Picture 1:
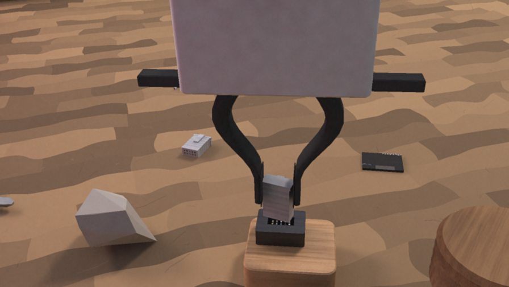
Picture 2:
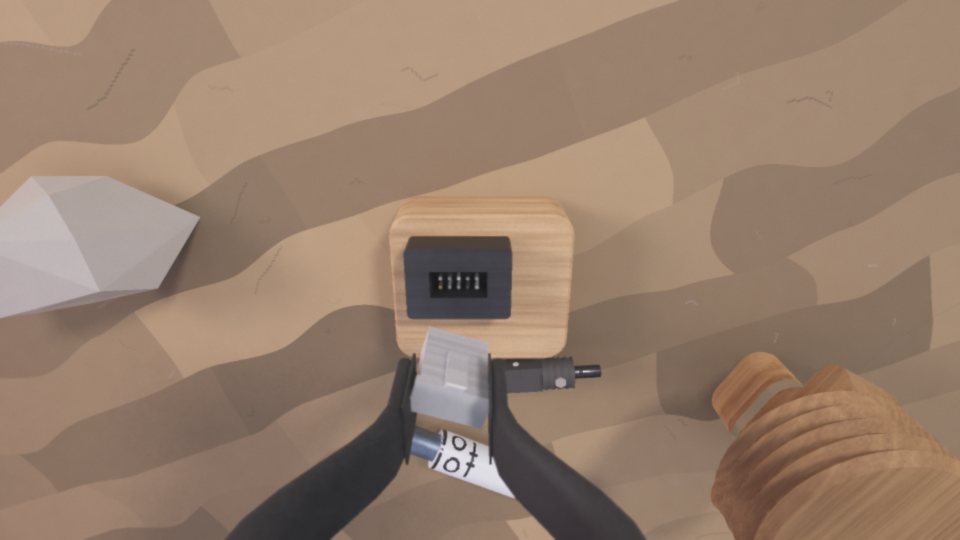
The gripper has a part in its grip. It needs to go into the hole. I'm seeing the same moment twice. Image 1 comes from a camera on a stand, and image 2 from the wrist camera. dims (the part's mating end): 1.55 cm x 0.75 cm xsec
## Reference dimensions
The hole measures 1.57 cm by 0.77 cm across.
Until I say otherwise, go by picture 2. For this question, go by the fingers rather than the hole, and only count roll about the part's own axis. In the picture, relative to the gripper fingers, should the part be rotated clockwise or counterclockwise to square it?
It should be rotated counterclockwise.
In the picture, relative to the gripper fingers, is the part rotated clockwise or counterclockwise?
It's rotated clockwise.
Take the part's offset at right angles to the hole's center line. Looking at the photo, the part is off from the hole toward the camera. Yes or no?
No
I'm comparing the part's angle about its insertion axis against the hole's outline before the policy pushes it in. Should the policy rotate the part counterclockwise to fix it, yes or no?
Yes.
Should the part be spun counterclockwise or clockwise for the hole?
Counterclockwise
